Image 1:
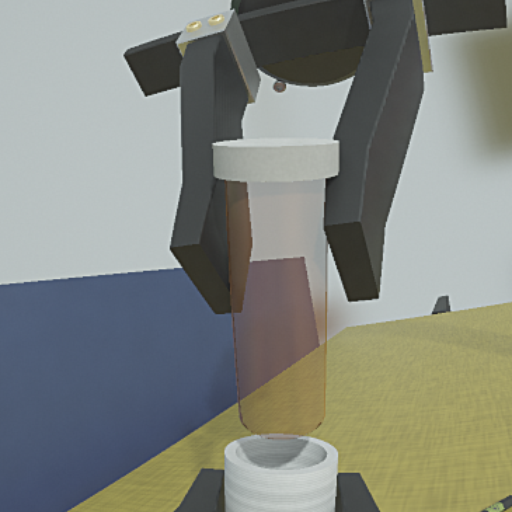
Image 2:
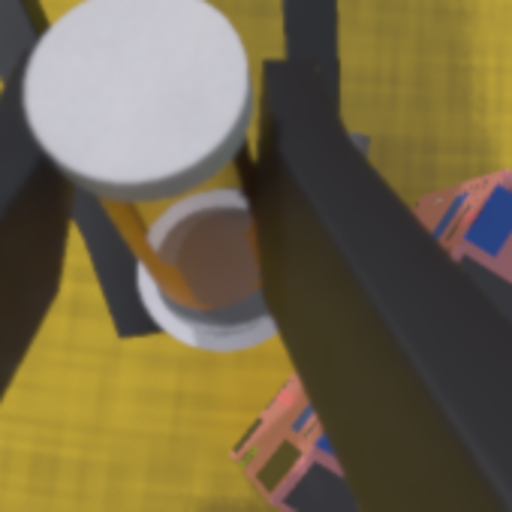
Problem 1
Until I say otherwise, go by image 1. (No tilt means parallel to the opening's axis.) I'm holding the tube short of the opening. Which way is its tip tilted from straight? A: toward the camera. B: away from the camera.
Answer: B

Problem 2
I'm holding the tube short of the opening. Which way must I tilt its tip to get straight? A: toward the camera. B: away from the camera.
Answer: A

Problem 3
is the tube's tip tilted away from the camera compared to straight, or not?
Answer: yes

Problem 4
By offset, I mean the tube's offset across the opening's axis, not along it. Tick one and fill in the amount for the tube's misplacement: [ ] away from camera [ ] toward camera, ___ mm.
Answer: Toward camera, 3 mm

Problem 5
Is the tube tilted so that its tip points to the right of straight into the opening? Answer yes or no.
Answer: yes

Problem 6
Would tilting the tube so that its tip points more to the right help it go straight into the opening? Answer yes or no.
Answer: no
